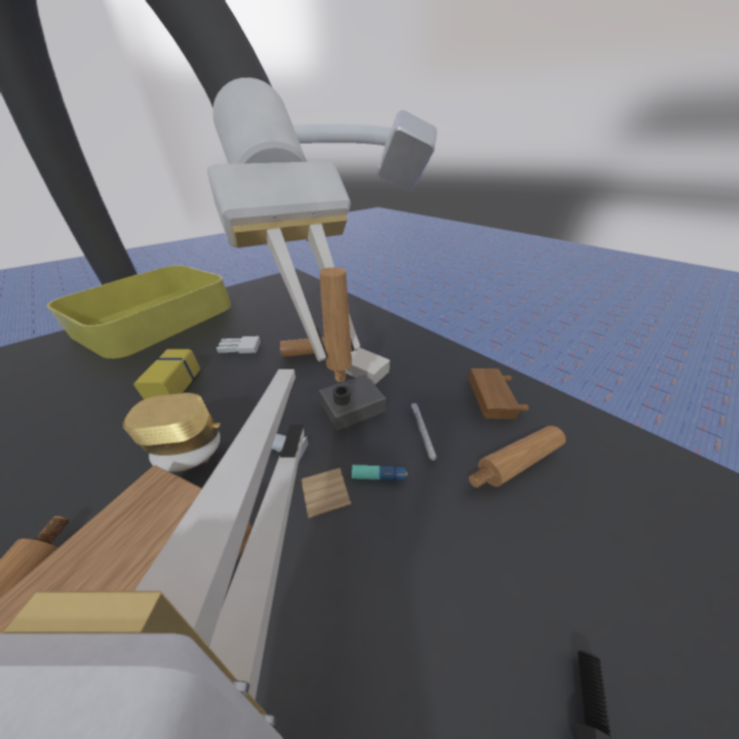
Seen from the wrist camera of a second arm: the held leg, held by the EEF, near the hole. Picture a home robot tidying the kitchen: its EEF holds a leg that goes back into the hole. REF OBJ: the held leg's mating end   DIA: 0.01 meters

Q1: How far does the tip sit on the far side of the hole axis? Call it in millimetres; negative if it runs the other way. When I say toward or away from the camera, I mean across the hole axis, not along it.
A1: 0
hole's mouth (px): (341, 390)
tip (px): (340, 378)
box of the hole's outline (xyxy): [335, 387, 347, 394]
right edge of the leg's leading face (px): (345, 377)
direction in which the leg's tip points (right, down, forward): [0.00, 0.77, 0.64]
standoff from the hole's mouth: 15 mm
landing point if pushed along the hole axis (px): (341, 390)
